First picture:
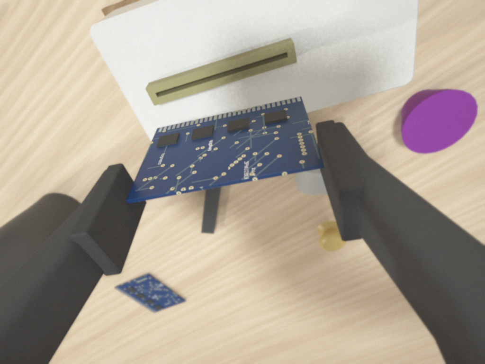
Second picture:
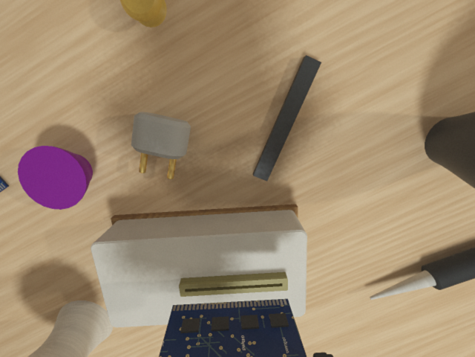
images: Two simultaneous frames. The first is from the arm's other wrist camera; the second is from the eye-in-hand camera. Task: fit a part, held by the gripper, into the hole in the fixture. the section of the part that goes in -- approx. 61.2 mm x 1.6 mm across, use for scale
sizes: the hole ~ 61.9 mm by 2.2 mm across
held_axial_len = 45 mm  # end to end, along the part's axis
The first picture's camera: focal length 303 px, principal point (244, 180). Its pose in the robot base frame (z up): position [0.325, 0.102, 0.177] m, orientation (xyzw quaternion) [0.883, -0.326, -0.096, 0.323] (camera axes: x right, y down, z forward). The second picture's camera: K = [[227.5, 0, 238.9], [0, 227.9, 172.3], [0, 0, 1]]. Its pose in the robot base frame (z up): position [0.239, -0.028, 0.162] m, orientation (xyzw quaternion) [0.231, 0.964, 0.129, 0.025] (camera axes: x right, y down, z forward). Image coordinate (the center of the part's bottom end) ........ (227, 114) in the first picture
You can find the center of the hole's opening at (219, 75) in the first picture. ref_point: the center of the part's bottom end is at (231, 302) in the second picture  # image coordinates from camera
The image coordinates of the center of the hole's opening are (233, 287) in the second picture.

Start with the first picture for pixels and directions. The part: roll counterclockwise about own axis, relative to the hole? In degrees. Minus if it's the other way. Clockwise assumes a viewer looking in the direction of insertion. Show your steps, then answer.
Across its leading end, its midline runs from (160, 128) to (298, 98)
Matched to the hole, that would run from (161, 131) to (298, 95)
So it's rolled about 3° clockwise
Final answer: -3
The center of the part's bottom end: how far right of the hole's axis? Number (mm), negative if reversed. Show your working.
Leading end at (227, 114), hole at (219, 75)
Gap along the axis ≈ 20.6 mm
Pushed straight in, it lands at (227, 93)
Its miss has a component of 7.9 px right
Scale that way ≈ 2.2 px/mm
Offset = 7.9 / 2.2 = 3.6 mm
Final answer: 3.6
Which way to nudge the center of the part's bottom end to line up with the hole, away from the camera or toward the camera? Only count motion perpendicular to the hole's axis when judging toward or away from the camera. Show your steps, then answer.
The first picture: leading end at (227, 114), hole at (219, 75)
The second picture: leading end at (231, 302), hole at (233, 287)
Let g be the gap along the axis, d the offset away from the first picture's camera, and s the offset to the right in the first picture
s ≈ 3.6 mm
In the first picture it looks 14.8 mm out along the axis: 0.35 g + 0.94 d - 0.03 s = 14.8
In the second picture it looks 7.1 mm out along the axis: 0.67 g - 0.72 d - 0.2 s = 7.1
Solving: g = 20.5 mm, d = 8.2 mm
Final answer: Toward
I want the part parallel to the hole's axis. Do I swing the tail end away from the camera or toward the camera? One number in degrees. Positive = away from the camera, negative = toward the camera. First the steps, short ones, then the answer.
If it were straight, the part would be seen about 27° from end-on
It's seen about 28° from end-on
Its tail end leans 28 - 27 = 1° away from the camera, so its leading end points toward the camera
Final answer: -1
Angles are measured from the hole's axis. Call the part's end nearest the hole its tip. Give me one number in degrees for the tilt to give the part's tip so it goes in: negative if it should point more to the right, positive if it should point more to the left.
+2°
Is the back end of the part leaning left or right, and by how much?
Left, 2°
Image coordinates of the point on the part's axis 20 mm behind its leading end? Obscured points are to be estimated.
(224, 140)
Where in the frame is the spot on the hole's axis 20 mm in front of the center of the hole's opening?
(218, 94)
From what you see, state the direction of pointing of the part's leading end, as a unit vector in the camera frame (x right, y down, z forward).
[0.00, -0.64, 0.77]
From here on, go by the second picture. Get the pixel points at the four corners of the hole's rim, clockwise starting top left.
(185, 289), (281, 283), (281, 286), (185, 292)
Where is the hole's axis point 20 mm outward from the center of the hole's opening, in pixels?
(233, 315)
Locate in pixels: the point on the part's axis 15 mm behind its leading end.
(231, 328)
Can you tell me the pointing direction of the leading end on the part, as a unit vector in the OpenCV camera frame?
[-0.06, -0.26, 0.96]
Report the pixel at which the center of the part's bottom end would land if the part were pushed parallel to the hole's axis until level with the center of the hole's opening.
(231, 275)
